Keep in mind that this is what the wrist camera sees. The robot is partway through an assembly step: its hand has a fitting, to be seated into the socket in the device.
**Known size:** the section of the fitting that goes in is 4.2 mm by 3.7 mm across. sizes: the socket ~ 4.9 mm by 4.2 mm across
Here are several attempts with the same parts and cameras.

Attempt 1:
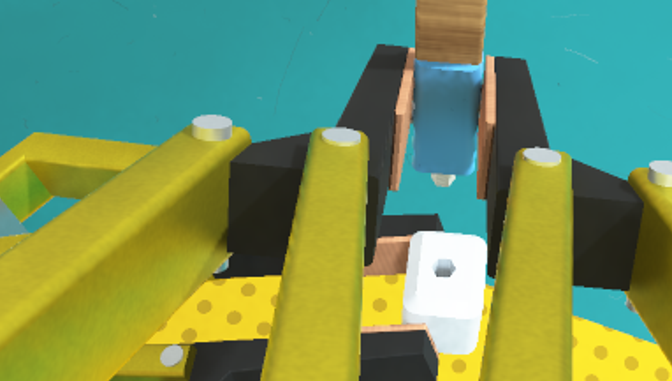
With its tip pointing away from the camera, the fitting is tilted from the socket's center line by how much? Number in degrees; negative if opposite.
2
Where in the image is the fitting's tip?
[443, 178]
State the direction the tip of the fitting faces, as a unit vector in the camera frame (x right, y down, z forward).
[-0.06, 0.63, 0.78]

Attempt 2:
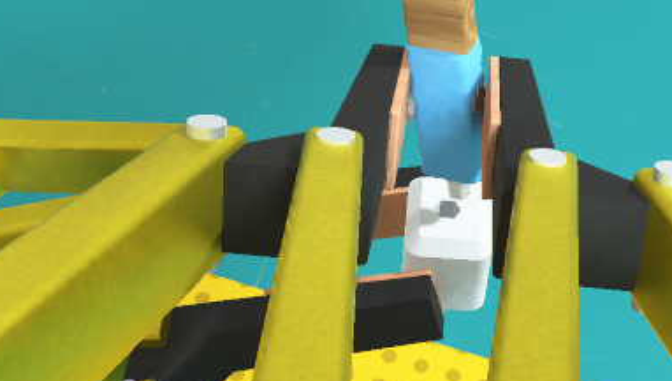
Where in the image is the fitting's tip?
[459, 192]
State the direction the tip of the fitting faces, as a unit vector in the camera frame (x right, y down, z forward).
[0.06, 0.74, 0.67]

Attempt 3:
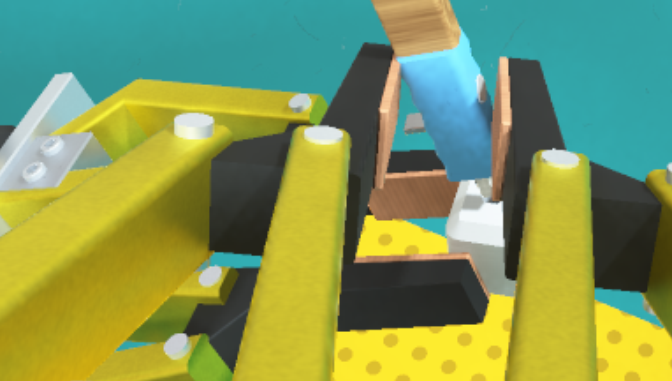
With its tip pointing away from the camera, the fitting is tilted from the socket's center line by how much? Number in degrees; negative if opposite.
-4
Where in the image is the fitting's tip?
[490, 189]
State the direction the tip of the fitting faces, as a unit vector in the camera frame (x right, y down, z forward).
[0.29, 0.72, 0.63]
